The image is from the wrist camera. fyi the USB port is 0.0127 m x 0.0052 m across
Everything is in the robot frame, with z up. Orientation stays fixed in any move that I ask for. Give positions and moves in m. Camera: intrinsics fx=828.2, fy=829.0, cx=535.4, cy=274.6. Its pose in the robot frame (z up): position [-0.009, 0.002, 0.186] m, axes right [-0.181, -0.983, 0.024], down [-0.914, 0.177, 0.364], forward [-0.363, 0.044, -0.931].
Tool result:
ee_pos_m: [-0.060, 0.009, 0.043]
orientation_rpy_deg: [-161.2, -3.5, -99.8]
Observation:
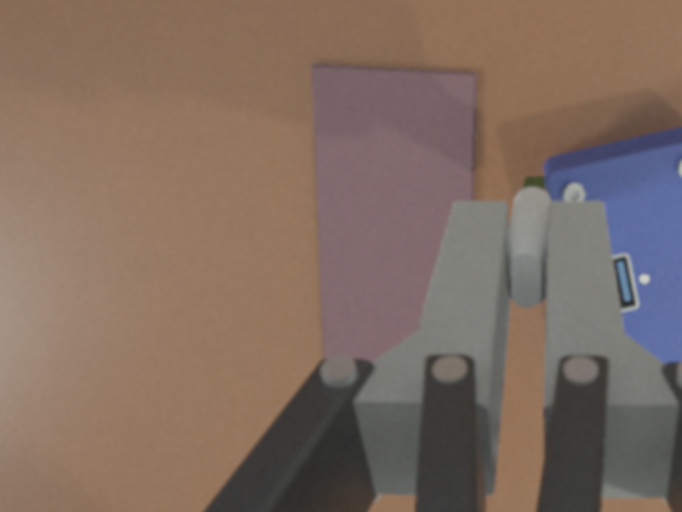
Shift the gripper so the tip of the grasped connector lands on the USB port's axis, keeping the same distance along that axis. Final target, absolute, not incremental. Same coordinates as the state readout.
[-0.083, -0.006, 0.043]
